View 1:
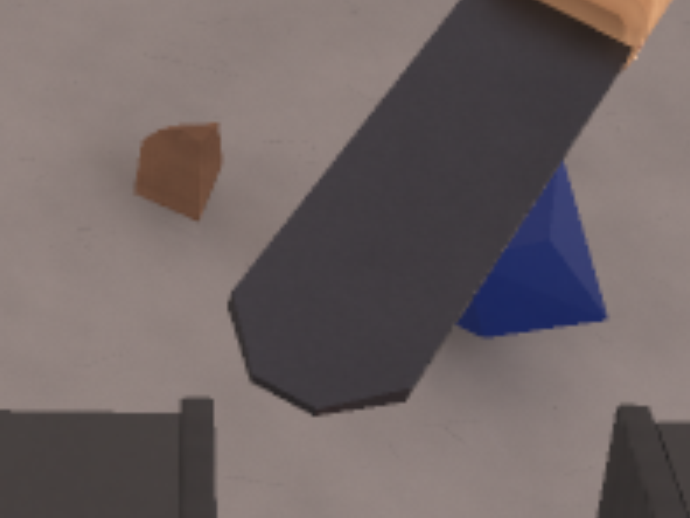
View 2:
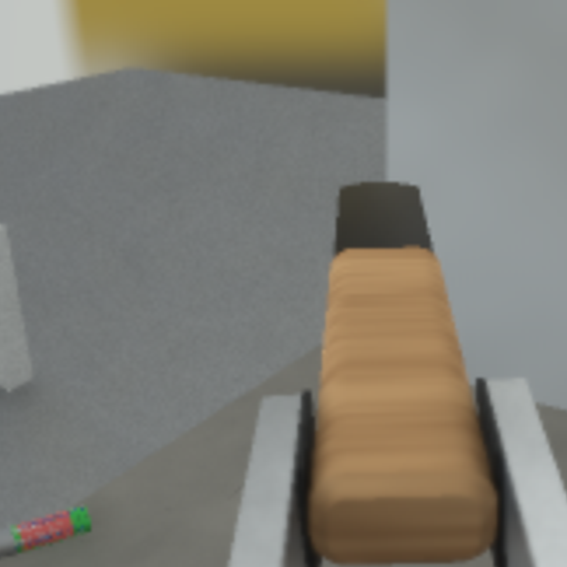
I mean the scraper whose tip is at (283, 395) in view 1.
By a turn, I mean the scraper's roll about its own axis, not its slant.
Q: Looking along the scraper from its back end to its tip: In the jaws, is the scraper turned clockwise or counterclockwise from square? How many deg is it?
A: Clockwise, 3.2°
